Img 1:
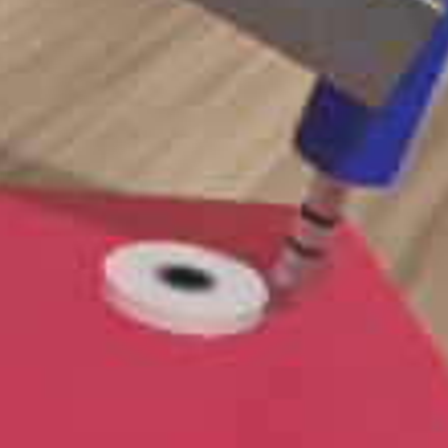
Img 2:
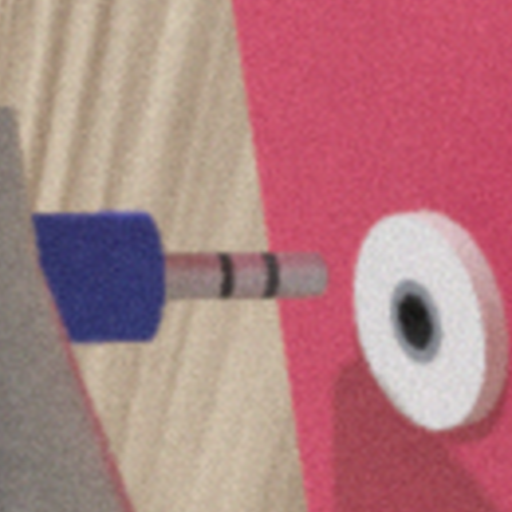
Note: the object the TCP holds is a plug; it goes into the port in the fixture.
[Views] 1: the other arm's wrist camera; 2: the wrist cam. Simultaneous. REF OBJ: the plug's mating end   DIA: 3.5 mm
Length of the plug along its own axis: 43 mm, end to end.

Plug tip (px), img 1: [289, 285]
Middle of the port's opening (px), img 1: [185, 278]
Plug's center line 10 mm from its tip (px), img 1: [327, 194]
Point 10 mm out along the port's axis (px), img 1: [204, 178]
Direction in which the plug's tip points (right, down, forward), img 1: [-0.27, 0.71, 0.65]
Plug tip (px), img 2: [323, 274]
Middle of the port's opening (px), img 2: [415, 321]
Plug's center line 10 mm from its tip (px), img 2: [196, 276]
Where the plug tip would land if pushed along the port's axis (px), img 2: [341, 271]
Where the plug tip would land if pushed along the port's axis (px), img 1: [285, 301]
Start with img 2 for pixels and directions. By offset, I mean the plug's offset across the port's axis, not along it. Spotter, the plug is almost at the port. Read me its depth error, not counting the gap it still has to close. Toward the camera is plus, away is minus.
-8 mm
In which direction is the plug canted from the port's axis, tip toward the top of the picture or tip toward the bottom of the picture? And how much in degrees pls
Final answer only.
9° down
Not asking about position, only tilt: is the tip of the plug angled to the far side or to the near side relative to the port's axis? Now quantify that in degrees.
6° to the near side
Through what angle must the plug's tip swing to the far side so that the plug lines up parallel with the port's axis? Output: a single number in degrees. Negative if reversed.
+6
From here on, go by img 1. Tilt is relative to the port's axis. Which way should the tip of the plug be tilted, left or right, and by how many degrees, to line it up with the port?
Right, 9 degrees
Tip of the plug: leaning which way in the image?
Left
